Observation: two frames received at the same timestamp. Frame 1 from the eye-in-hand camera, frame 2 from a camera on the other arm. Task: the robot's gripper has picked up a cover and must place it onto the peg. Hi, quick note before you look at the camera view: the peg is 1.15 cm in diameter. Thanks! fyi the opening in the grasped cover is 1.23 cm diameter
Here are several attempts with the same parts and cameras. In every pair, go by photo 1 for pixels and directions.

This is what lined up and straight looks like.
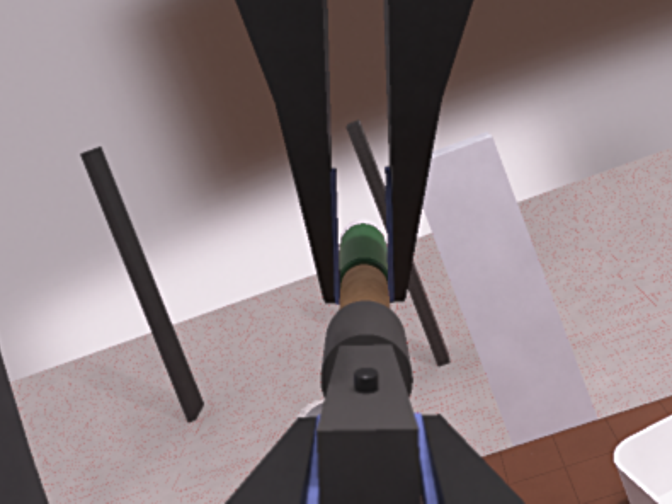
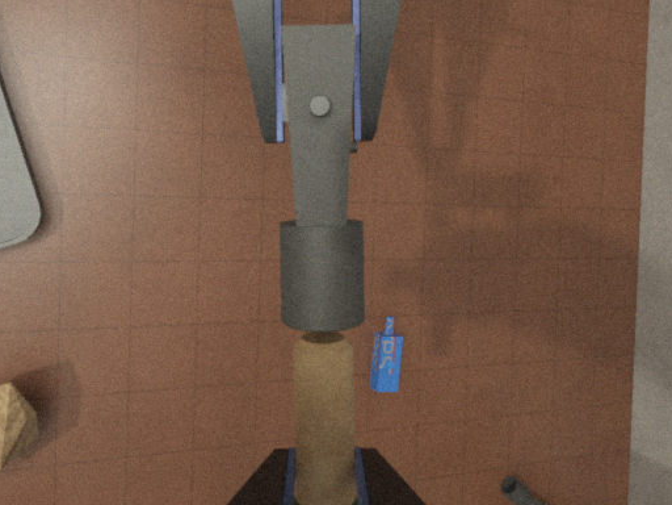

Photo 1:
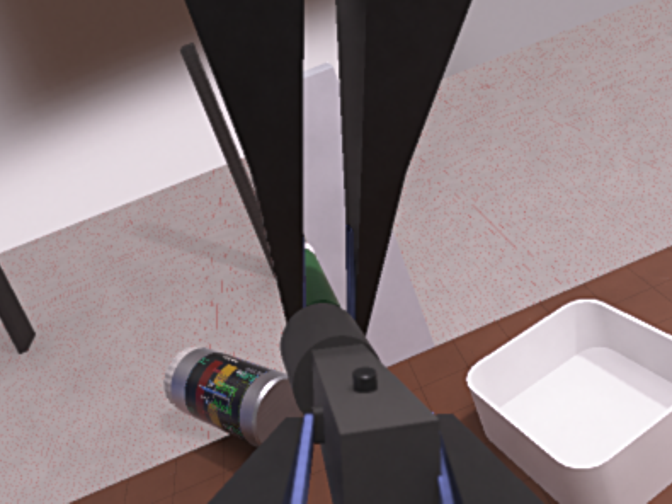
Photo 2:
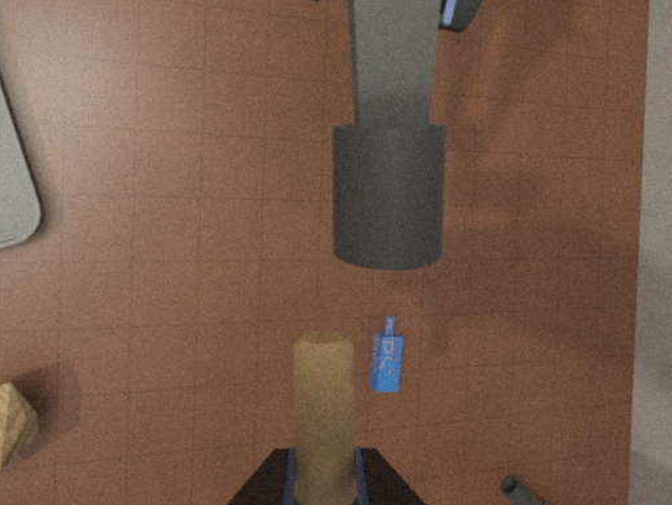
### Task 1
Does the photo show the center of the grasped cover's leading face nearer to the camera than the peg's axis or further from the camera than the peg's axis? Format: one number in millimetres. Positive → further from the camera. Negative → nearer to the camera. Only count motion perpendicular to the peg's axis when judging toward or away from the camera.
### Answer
-24.6

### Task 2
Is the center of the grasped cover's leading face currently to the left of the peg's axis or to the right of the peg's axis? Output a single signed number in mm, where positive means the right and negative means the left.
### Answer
-1.8

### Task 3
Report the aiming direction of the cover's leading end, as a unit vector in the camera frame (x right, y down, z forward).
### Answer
[-0.20, -0.02, 0.98]

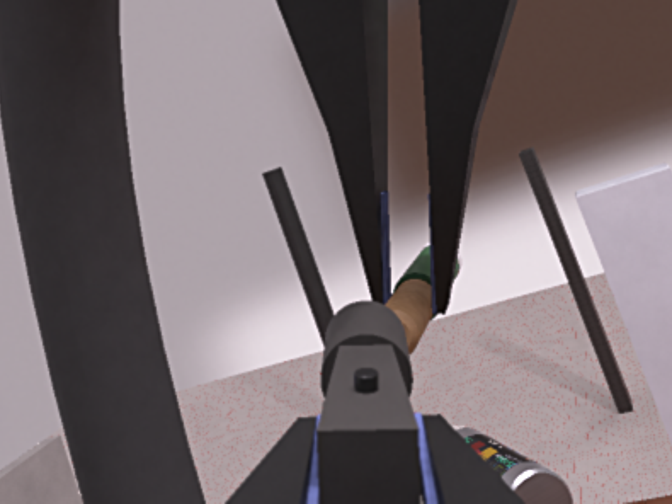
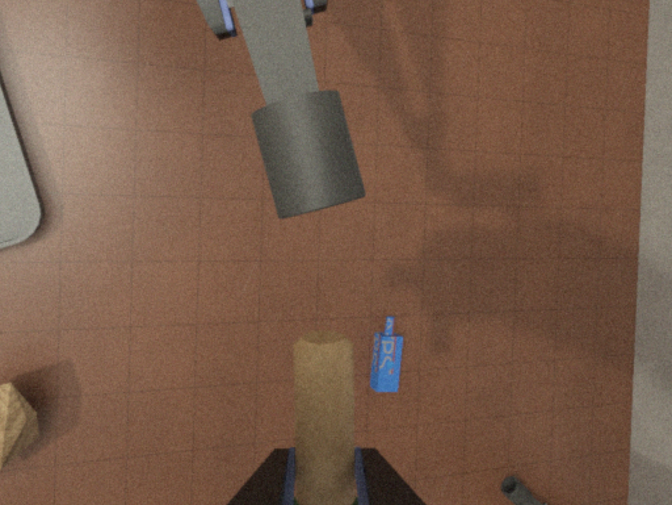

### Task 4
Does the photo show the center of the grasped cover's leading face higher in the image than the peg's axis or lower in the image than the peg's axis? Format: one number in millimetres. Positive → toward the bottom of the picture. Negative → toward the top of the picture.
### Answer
-7.3

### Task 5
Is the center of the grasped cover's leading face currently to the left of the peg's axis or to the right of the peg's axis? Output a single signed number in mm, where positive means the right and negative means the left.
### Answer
-0.4

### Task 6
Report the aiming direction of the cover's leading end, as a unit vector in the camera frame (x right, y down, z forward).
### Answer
[0.02, -0.03, 1.00]
